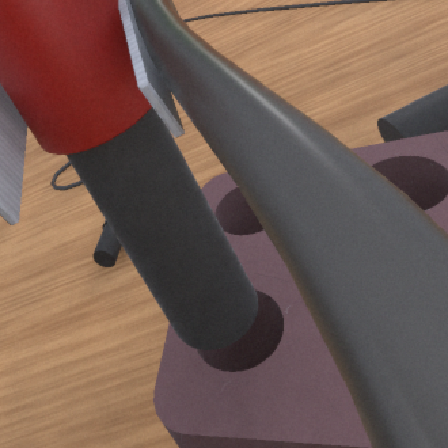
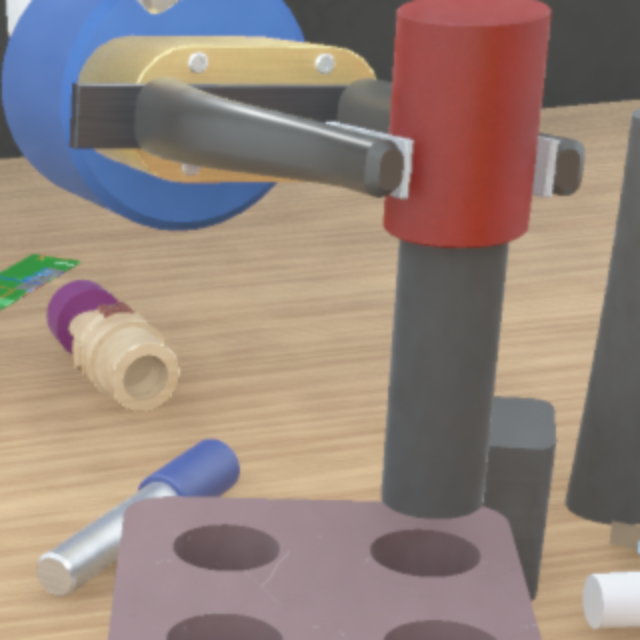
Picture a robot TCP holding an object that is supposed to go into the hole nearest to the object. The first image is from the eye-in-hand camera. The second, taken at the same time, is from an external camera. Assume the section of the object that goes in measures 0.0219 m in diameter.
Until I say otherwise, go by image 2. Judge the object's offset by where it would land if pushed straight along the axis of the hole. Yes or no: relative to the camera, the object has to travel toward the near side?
Yes
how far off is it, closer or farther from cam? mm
farther, 4 mm
